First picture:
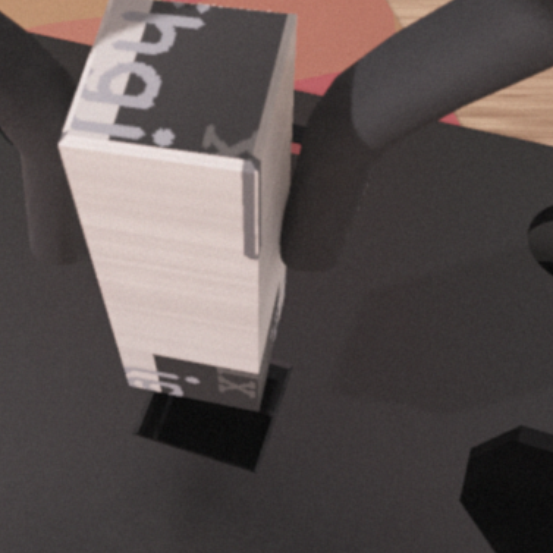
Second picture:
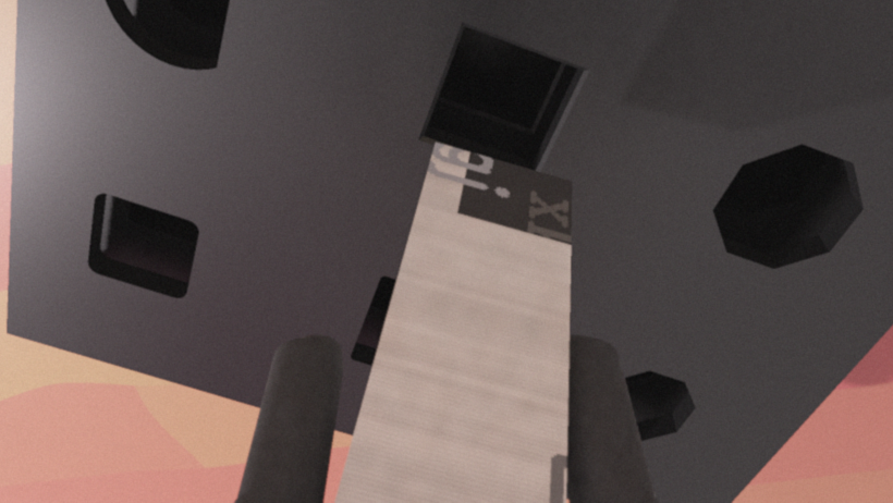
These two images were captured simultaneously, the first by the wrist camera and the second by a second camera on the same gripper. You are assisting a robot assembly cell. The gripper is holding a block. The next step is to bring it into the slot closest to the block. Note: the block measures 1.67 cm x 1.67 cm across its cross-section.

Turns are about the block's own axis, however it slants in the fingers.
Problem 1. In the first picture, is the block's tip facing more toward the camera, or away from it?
away

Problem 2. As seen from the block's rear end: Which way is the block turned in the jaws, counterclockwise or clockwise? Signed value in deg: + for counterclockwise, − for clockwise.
-14

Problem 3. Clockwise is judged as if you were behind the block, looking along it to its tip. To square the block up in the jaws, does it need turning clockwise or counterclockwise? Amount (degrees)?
counterclockwise, 14 degrees

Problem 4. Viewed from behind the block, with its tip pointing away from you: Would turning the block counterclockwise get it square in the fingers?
yes

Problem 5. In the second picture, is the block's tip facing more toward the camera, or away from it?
away
